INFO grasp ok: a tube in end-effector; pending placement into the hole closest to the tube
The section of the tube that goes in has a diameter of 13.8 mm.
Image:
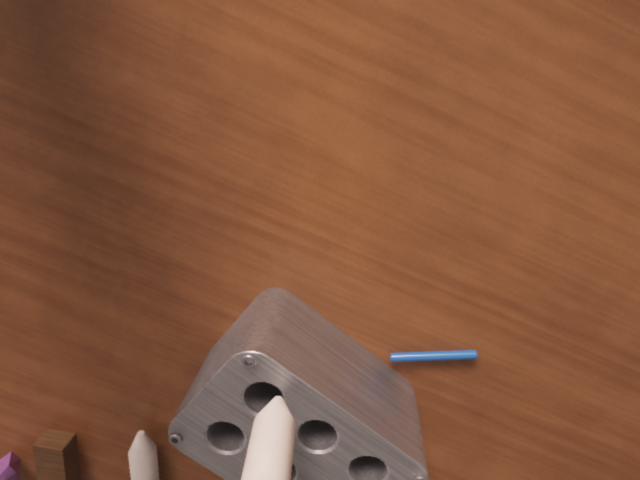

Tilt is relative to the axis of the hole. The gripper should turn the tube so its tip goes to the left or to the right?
So the tip goes to the right.
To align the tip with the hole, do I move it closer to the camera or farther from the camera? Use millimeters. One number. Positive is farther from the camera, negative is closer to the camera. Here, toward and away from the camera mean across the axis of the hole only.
3.7
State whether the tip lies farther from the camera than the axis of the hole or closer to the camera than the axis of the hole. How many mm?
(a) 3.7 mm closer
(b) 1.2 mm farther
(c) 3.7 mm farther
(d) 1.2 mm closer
a
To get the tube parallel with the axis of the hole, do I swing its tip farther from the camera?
no
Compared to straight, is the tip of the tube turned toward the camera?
No
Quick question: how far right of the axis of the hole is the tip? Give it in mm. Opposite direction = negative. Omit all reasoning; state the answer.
5.2
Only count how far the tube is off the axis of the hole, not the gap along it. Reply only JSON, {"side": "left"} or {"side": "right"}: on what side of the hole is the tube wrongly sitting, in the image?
{"side": "right"}
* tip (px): (278, 399)
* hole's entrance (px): (263, 400)
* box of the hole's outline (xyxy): [243, 384, 283, 416]
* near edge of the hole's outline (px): (267, 384)
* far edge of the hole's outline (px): (259, 415)
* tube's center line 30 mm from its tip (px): (267, 469)
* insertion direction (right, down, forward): [0.08, -0.37, 0.93]
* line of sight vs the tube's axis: 39.6°
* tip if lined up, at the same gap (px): (262, 403)
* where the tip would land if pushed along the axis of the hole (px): (279, 396)
